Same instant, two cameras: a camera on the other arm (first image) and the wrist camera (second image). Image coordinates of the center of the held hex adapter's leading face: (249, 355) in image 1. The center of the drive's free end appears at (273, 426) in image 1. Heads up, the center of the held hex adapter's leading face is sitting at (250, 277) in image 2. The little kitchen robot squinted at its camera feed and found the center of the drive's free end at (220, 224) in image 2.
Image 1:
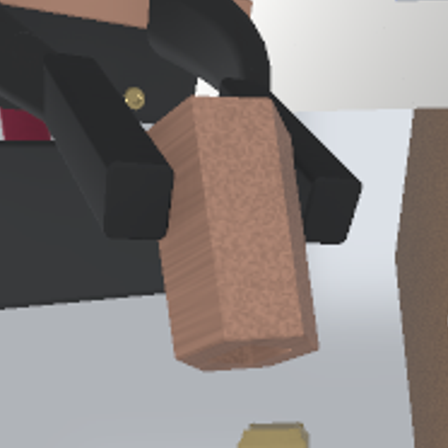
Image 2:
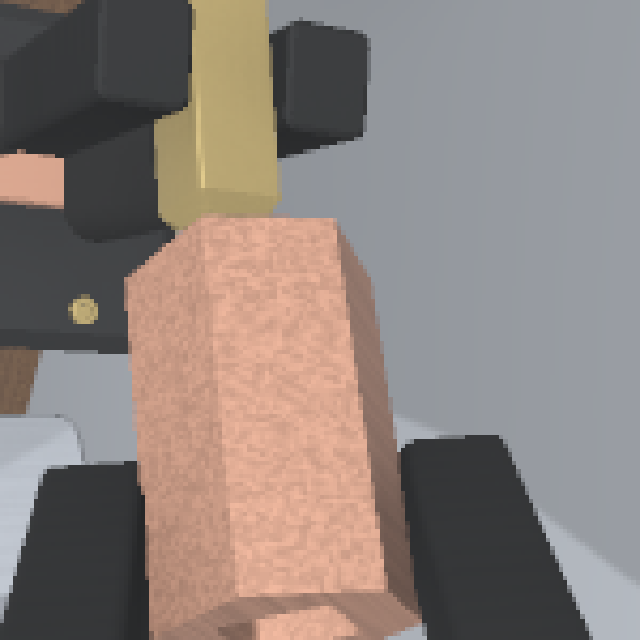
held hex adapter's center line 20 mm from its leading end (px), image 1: (231, 224)
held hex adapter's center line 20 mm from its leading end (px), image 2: (273, 478)
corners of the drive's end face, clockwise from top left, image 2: (168, 231), (205, 208), (273, 217), (234, 239)
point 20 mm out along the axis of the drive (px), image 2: (234, 418)
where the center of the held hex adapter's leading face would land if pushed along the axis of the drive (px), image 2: (243, 180)
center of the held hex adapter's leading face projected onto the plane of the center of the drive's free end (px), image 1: (253, 415)
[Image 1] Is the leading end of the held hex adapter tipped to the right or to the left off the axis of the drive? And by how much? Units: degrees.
5.0° right
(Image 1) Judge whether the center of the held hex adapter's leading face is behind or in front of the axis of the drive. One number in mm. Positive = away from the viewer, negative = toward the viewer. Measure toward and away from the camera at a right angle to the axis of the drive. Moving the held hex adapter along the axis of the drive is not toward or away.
12
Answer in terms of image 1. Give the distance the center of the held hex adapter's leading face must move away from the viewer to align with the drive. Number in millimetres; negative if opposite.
-12
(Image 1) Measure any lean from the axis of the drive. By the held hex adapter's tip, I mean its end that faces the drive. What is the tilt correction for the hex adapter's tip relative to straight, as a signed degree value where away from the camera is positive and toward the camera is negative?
+15.4°
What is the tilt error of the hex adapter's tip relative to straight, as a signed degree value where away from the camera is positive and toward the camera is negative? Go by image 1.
-15.4°
